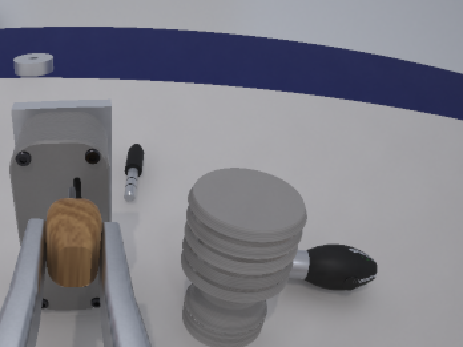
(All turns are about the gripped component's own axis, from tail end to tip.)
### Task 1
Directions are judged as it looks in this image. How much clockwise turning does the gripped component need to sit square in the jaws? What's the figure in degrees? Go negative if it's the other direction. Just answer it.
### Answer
0
